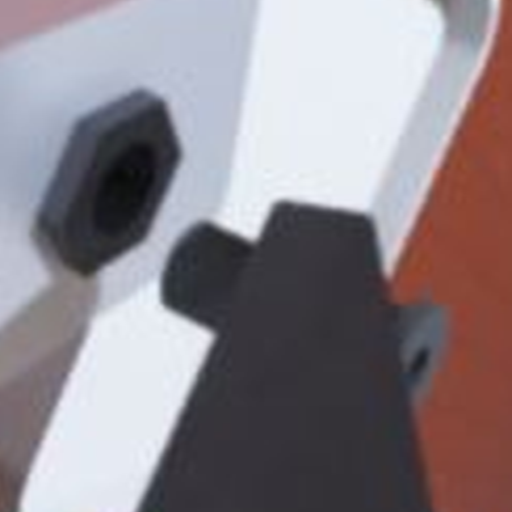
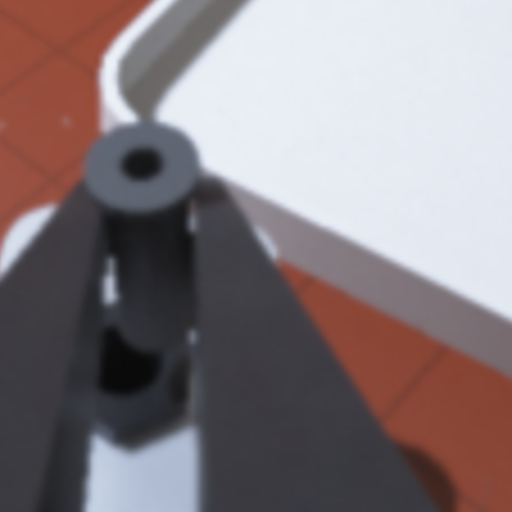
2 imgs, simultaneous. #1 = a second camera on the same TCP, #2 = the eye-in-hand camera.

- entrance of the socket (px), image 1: (125, 189)
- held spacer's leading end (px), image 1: (189, 266)
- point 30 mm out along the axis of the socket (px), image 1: (387, 324)
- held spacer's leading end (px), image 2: (157, 316)
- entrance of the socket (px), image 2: (123, 358)
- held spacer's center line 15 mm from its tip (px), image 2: (148, 228)
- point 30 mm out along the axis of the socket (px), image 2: (118, 183)
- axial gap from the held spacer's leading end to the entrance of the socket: 8.7 mm
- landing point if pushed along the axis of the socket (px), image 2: (158, 364)
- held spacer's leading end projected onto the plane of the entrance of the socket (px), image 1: (118, 228)

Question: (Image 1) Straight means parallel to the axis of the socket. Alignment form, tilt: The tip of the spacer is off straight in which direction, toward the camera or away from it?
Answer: The tip is off straight by 2.6° away from the camera.

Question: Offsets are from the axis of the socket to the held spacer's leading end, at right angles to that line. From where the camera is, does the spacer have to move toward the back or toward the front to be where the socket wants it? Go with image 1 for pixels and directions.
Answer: front

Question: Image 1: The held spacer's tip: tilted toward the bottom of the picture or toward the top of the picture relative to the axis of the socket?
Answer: down

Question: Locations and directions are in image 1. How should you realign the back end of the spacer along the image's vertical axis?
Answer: Tilt it down
